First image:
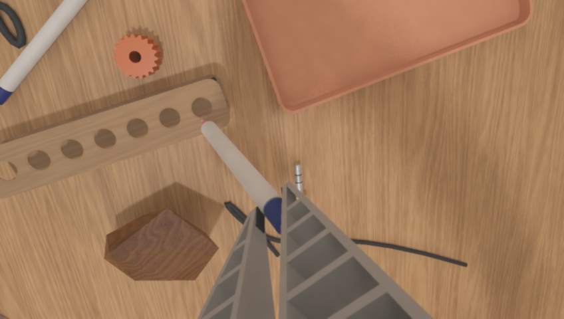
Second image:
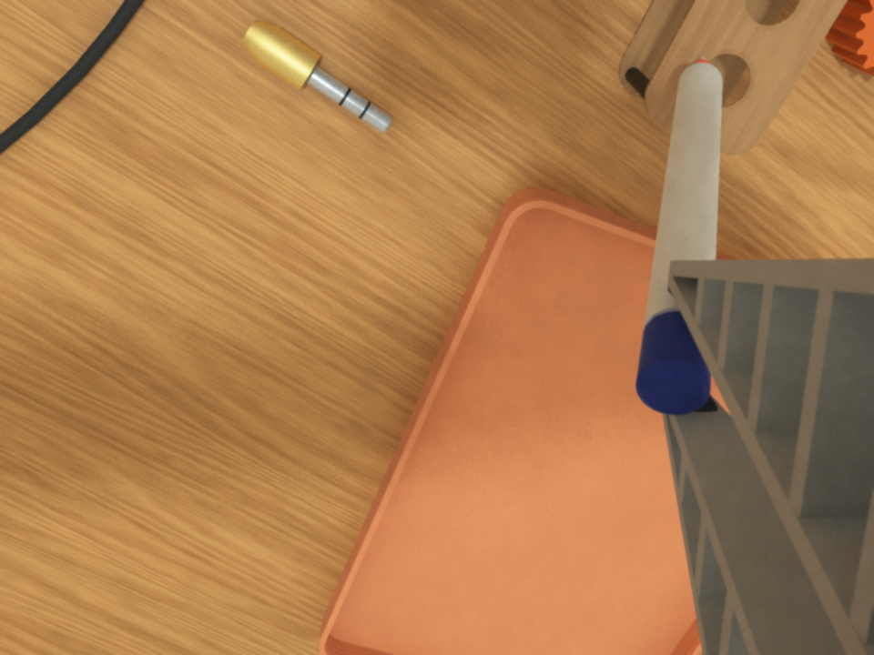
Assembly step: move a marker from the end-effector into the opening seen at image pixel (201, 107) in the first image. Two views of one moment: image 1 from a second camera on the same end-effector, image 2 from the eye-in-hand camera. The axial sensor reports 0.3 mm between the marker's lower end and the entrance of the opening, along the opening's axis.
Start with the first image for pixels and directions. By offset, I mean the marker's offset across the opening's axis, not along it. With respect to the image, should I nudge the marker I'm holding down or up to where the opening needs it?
up
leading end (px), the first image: (202,120)
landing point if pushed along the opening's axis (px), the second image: (702,58)
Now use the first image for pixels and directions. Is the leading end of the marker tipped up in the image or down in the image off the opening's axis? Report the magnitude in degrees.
up, 6.3°
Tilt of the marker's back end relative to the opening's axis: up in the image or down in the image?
down
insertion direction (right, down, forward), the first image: [-0.14, -0.31, 0.94]
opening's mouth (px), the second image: (724,81)
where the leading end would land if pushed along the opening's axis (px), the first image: (202,120)
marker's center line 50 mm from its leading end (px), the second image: (695,132)
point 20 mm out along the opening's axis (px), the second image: (747,98)
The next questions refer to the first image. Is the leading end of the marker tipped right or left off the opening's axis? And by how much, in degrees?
left, 17.1°
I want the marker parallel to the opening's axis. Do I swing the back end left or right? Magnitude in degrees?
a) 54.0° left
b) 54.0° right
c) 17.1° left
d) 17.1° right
c
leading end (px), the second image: (702,58)
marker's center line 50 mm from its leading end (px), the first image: (221,144)
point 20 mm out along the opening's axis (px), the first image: (199,113)
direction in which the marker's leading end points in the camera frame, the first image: [-0.43, -0.39, 0.82]
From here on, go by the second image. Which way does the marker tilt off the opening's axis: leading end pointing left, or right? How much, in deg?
right, 16.0°
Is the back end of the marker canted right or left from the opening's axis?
left
